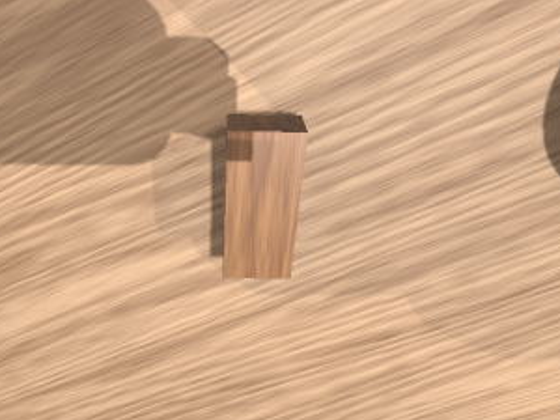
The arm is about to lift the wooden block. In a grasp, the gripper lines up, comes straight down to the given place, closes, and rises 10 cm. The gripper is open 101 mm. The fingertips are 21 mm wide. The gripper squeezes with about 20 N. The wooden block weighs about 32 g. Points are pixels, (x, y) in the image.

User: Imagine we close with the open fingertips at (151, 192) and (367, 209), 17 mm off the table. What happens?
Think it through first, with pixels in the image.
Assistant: Way in: clear.
The fingers overlap it by 3 mm from their tips.
Width at the pads: 35 mm
Once gripped, the pads press on it head-on.
Weight: about 32 g
Center of mass: (260, 201), 4 mm horizontally from the middle of where it's gripped
The pads can hold that.
Answer: It's held firmly, and lifts cleanly.
